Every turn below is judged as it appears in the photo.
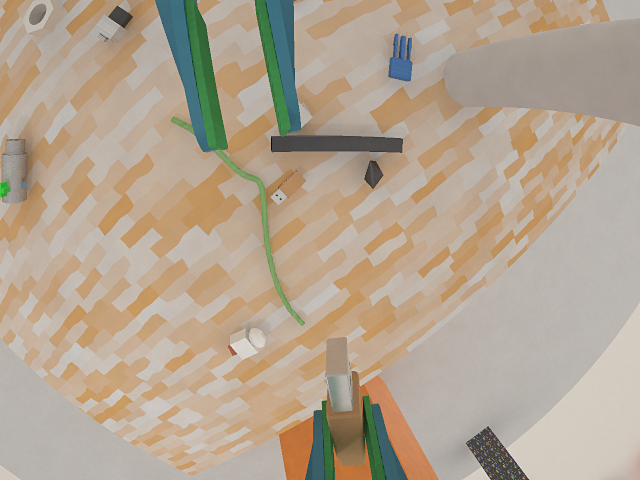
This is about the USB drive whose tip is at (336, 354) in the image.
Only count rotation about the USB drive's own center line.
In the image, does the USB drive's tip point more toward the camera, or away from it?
toward

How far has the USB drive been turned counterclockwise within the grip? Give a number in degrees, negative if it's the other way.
-4
